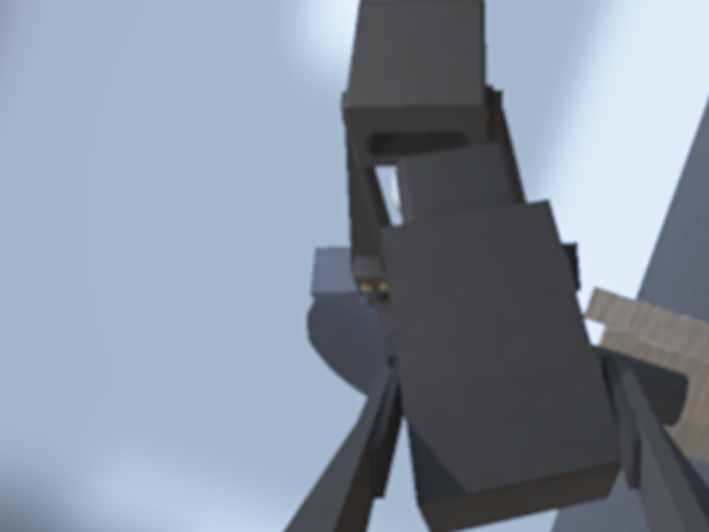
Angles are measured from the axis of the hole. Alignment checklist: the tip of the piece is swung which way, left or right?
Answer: left
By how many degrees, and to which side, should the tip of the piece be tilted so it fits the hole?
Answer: 10° to the right
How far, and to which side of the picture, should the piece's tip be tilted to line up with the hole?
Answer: 10° to the right
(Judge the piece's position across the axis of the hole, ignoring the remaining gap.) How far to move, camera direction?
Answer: 19.2 mm away from the camera.
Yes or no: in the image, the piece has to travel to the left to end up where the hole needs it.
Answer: Yes
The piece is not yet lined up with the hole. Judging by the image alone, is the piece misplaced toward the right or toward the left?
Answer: Toward the right
